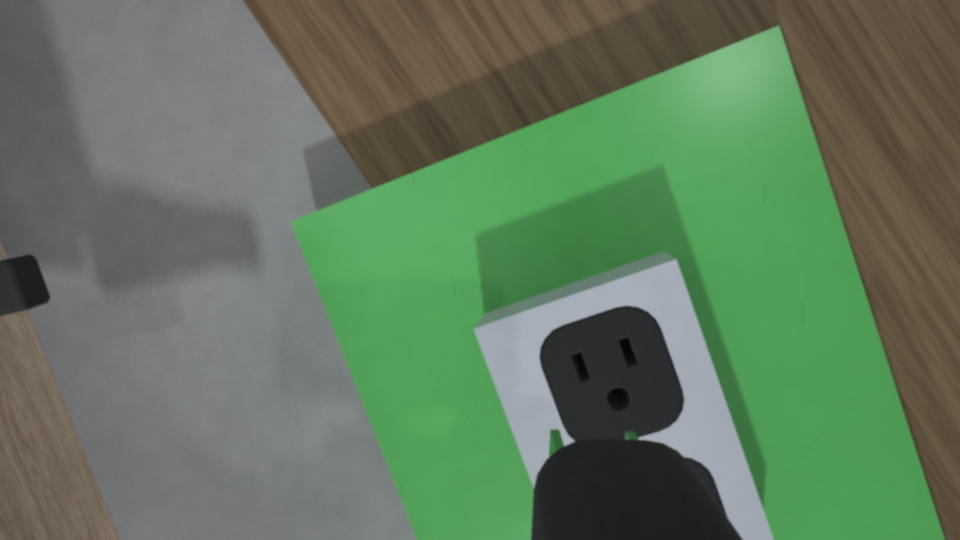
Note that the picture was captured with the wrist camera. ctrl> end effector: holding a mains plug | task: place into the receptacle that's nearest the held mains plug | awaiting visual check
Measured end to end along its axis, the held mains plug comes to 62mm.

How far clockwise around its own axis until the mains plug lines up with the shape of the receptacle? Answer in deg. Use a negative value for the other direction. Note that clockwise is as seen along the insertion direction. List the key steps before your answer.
Across its tip, its midline runs from (547, 473) to (629, 475)
Matched to the receptacle, that would run from (549, 487) to (627, 460)
So it's rolled about 23° clockwise
Answer: -23
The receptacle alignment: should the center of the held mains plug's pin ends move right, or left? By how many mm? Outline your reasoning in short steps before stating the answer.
Tip at (588, 474), receptacle at (611, 378)
Gap along the axis ≈ 53.4 mm
Pushed straight in, it lands at (581, 380)
Its miss has a component of 29.6 px left
Scale that way ≈ 3.92 px/mm
Offset = 29.6 / 3.92 = 7.6 mm
Answer: Right, 7.6 mm
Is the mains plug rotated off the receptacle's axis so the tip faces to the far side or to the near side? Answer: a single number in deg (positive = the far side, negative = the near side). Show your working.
If it were straight, the mains plug would be seen about 26° from end-on
It's seen about 31° from end-on
Its rear end leans 31 - 26 = 5° to the far side, so its tip points to the near side
Answer: -5
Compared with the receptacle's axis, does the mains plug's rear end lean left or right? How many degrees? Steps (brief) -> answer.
Tip at (588, 474)
10 mm back along its center line: (600, 507)
If it were straight, that would be at (591, 503)
The difference has a component of 8.8 px right
At about 6.5 px/mm, that's 8.8 / 6.5 = 1.4 mm
Its rear end leans asin(1.4 / 10) = 8° that way, so its tip points left
Answer: Right, 8°
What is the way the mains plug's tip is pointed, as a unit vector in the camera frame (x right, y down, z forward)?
[-0.01, -0.20, 0.98]
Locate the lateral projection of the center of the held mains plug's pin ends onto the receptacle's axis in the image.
(633, 472)
